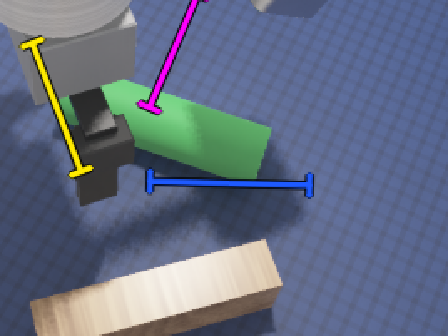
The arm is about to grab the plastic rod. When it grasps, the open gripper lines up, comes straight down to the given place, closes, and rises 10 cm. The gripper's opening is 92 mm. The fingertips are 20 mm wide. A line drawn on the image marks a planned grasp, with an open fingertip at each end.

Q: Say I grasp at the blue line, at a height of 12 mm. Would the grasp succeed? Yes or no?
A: No
